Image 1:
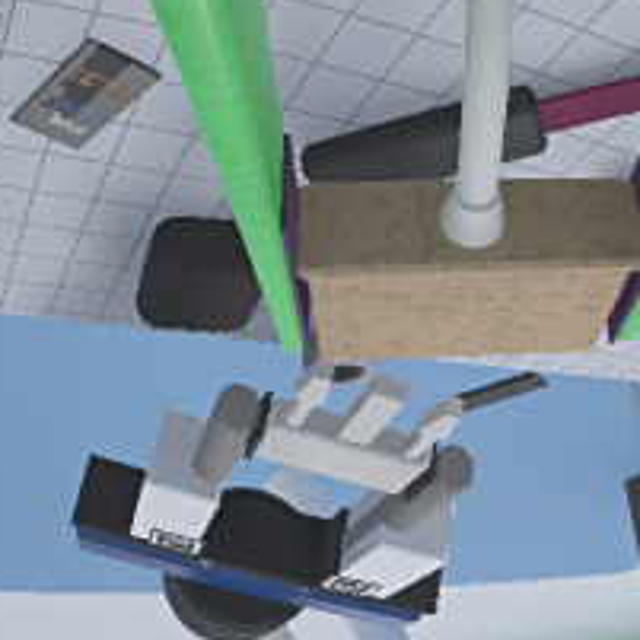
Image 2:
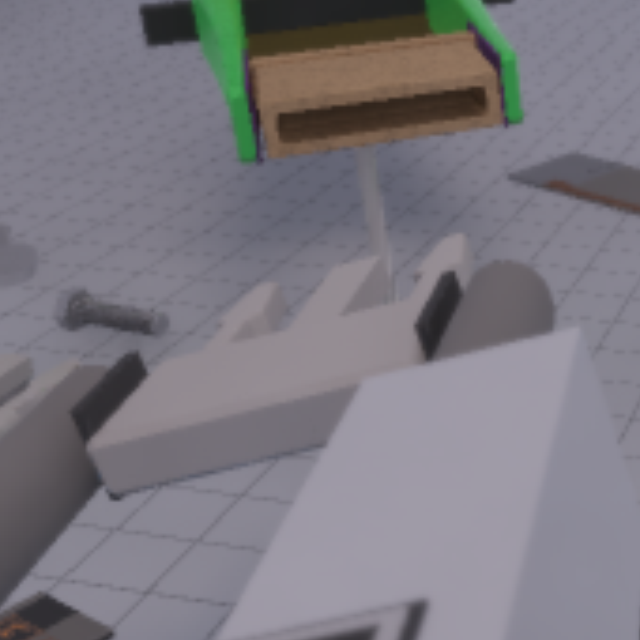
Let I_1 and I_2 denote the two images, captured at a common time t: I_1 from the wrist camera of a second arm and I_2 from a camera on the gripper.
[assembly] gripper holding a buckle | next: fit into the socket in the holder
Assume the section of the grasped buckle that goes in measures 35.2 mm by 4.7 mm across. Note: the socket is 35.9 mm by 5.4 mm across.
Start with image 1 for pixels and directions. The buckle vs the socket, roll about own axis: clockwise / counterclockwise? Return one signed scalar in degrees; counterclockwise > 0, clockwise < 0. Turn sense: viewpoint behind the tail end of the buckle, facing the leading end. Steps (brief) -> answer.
Across its leading end, its midline runs from (316, 366) to (462, 409)
Matched to the socket, that would run from (315, 381) to (462, 395)
So it's rolled about 12° counterclockwise
Answer: 12
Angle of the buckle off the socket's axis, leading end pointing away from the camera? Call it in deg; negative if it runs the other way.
4
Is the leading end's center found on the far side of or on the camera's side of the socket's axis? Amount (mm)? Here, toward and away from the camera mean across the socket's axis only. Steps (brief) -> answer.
Image 1: leading end at (390, 388), socket at (456, 326)
Image 2: leading end at (364, 274), socket at (384, 114)
Let g be the gap along the axis, d the offset away from image 1's camera, and s the offset to the right in image 1
s ≈ -10.5 mm
In image 1 it looks 14.4 mm out along the axis: 0.44 g - 0.89 d - 0.08 s = 14.4
In image 2 it looks 19.5 mm out along the axis: 0.26 g + 0.95 d + 0.14 s = 19.5
Solving: g = 48.6 mm, d = 8.8 mm
Answer: far side, 8.8 mm
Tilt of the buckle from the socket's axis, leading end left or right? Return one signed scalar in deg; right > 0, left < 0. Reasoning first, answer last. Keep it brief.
Leading end at (390, 388)
30 mm back along its center line: (348, 438)
If it were straight, that would be at (390, 436)
The difference has a component of 41.5 px left
At about 4.3 px/mm, that's 41.5 / 4.3 = 9.7 mm
Its tail end leans asin(9.7 / 30) = 19° that way, so its leading end points right
Answer: 19
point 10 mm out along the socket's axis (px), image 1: (452, 353)
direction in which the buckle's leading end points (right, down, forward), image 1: [0.36, -0.43, -0.83]
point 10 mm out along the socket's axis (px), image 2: (390, 129)
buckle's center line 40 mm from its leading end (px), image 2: (278, 400)
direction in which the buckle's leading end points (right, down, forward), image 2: [0.03, -0.33, 0.94]
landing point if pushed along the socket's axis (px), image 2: (337, 177)
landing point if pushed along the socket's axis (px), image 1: (390, 270)
